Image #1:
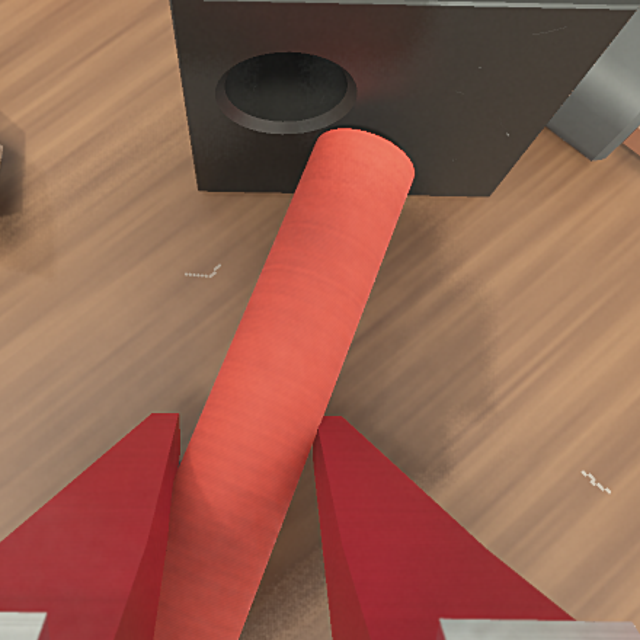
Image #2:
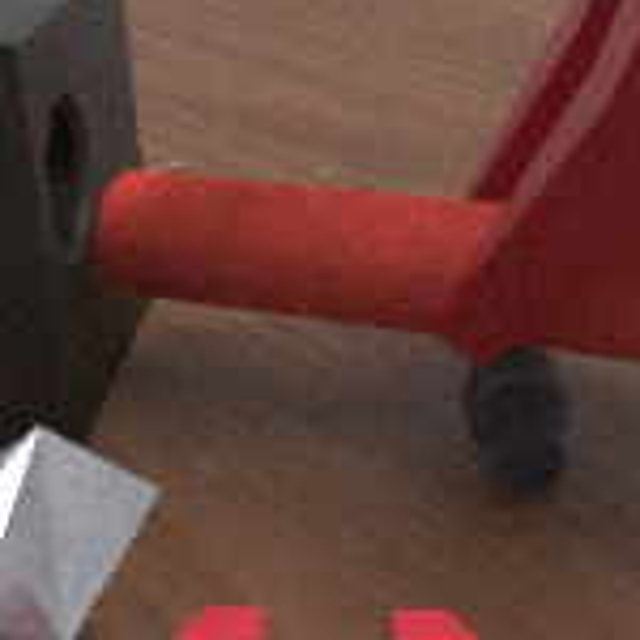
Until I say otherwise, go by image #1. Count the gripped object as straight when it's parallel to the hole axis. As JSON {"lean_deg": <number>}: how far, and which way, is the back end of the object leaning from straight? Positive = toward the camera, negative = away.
{"lean_deg": 3}
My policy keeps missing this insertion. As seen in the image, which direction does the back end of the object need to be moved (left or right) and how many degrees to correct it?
Right, 21 degrees
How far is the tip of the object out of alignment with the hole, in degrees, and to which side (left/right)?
21 degrees, right
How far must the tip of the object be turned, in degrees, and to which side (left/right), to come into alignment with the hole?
21 degrees, left
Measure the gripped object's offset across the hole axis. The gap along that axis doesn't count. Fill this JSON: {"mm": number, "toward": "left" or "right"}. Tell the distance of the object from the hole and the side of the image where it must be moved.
{"mm": 14.2, "toward": "left"}
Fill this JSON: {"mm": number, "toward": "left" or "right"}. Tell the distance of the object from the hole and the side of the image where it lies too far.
{"mm": 14.2, "toward": "right"}
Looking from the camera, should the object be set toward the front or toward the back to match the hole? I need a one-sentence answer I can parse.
It should be set toward the front.
